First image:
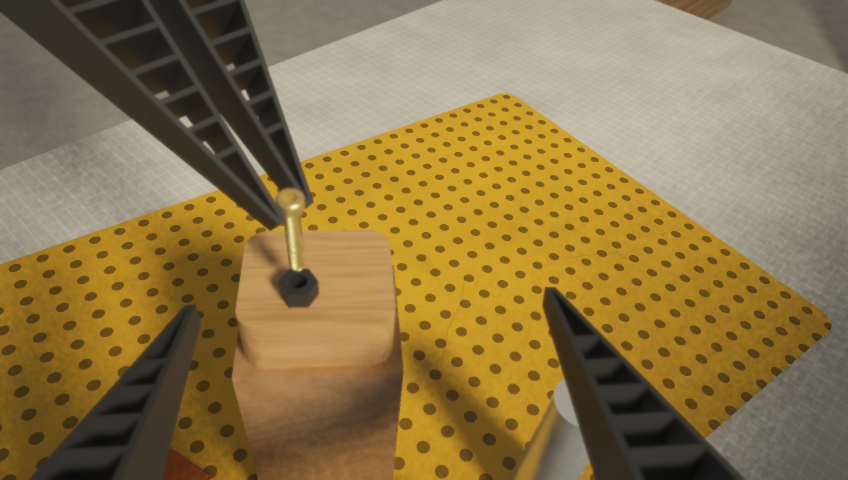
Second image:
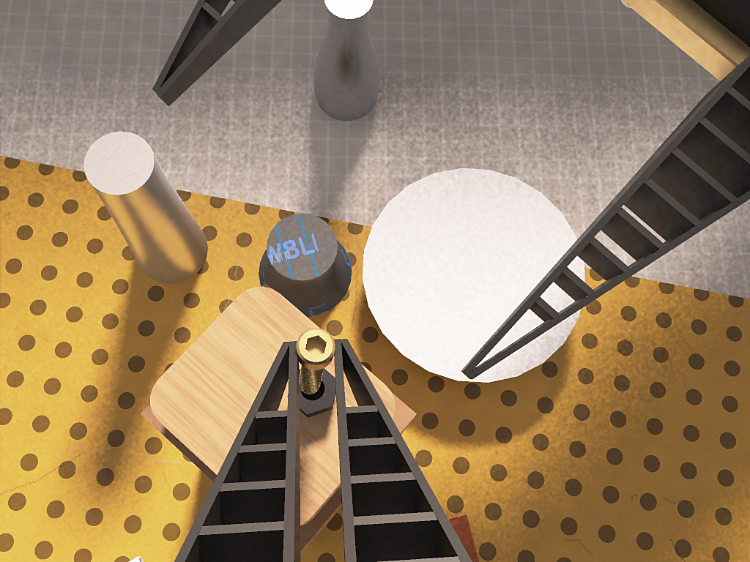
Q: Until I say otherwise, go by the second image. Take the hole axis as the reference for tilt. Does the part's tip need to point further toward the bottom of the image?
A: No

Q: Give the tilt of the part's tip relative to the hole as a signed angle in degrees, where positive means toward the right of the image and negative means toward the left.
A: -4°

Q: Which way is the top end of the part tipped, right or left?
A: It's tipped right.

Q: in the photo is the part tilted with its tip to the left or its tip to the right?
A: left
